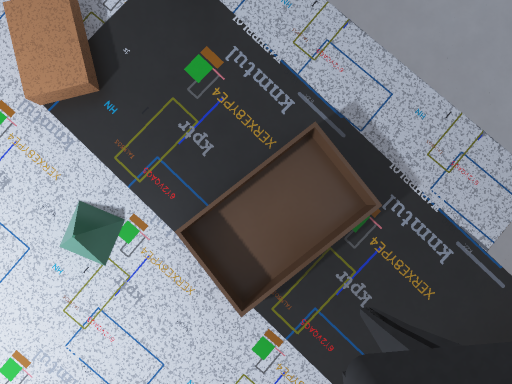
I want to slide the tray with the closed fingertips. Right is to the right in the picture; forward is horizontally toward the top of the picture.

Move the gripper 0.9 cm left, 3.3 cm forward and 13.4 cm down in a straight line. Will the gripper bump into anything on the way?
Yes
